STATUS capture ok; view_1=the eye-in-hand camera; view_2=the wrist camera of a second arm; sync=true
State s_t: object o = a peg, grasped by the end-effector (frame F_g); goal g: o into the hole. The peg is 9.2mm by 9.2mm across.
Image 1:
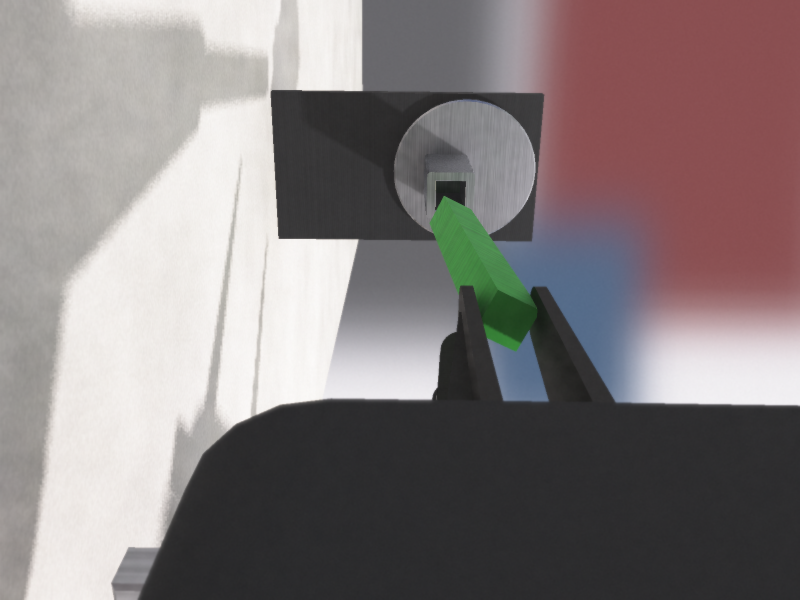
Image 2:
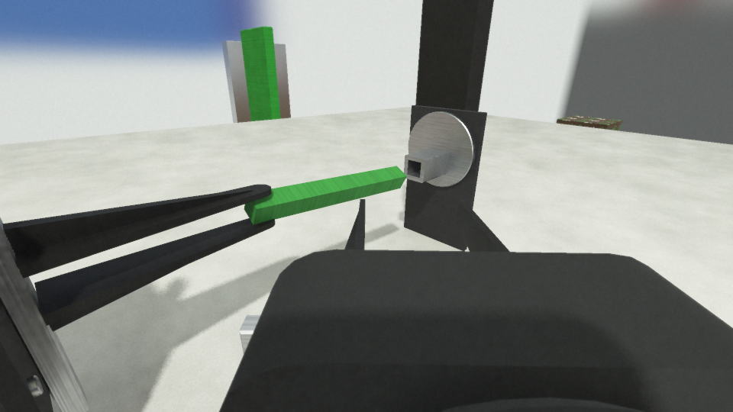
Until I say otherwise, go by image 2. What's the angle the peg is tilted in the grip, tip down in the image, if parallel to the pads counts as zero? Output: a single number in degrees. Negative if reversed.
4

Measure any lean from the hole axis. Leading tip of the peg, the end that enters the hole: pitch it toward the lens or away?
Away

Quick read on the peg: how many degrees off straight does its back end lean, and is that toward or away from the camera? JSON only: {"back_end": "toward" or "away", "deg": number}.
{"back_end": "away", "deg": 2}

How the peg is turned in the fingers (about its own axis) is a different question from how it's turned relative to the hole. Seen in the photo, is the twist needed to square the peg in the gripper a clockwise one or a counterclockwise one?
It's a counterclockwise twist.

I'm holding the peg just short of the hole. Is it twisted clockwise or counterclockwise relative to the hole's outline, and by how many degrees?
Clockwise, 27 degrees.

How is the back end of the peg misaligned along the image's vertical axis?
Tilted up

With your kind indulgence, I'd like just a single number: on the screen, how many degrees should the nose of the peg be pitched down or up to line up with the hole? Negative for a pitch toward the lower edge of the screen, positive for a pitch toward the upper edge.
+4°

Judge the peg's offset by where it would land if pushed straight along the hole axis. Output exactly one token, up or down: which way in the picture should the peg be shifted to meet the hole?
up

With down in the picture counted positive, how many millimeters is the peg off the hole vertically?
1.7 mm

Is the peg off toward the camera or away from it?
toward

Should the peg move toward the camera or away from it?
away

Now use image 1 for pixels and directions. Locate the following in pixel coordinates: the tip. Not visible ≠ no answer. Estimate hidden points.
[450, 216]

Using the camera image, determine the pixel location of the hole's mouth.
[450, 195]

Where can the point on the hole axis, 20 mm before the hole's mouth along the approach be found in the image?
[454, 213]

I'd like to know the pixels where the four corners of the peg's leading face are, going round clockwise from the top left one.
[444, 195], [471, 209], [456, 236], [429, 223]

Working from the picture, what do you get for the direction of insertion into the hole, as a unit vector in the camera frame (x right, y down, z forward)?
[0.00, -0.39, 0.92]

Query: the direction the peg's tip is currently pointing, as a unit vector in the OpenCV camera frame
[-0.06, -0.33, 0.94]

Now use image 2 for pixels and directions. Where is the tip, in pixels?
[398, 177]

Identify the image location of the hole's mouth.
[413, 168]

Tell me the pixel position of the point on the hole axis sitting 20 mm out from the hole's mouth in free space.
[392, 175]

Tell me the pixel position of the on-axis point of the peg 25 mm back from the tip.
[366, 184]

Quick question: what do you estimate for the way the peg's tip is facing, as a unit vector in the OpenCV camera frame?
[0.74, -0.20, 0.64]

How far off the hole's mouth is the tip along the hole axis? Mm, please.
17.0 mm

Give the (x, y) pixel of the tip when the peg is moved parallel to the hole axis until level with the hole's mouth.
[416, 171]

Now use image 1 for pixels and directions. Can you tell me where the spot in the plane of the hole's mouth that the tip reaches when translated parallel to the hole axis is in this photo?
[446, 201]

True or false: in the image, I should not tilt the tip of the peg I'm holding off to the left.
True

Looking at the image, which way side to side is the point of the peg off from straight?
Left
